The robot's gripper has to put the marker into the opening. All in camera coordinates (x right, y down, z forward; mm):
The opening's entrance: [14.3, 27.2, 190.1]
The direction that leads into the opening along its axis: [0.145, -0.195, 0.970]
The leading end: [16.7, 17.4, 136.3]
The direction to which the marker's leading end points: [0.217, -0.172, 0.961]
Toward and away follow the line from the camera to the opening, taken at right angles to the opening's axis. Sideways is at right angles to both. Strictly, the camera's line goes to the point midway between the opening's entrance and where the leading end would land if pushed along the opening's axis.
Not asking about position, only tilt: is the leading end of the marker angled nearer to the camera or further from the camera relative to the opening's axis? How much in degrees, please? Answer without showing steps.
1° further
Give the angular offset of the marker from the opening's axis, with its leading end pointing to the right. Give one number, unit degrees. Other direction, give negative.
4
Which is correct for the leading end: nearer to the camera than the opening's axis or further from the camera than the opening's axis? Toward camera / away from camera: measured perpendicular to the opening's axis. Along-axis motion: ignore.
nearer
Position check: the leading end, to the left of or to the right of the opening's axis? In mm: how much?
7.0 mm right
